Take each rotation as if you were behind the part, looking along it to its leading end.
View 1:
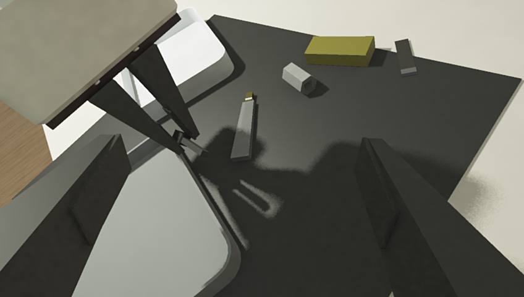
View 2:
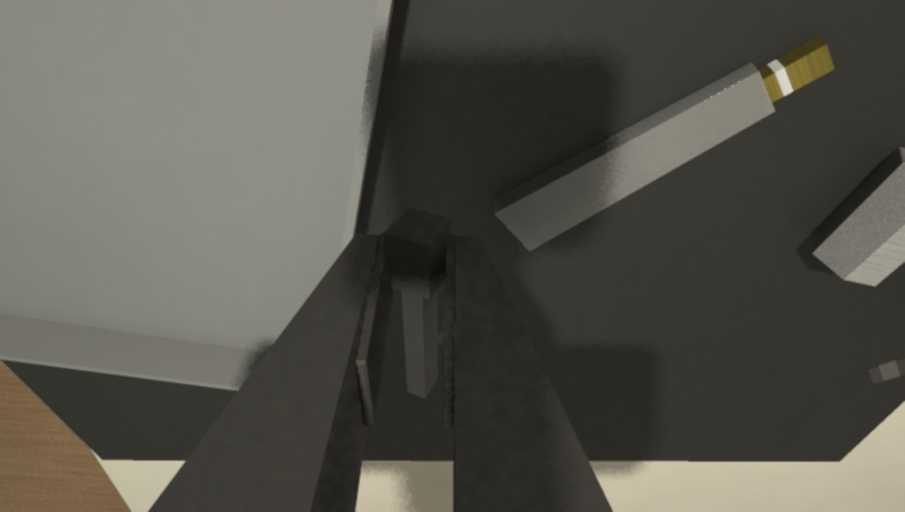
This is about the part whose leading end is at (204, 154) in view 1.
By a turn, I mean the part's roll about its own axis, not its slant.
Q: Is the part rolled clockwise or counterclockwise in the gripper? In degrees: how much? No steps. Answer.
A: 24 deg clockwise
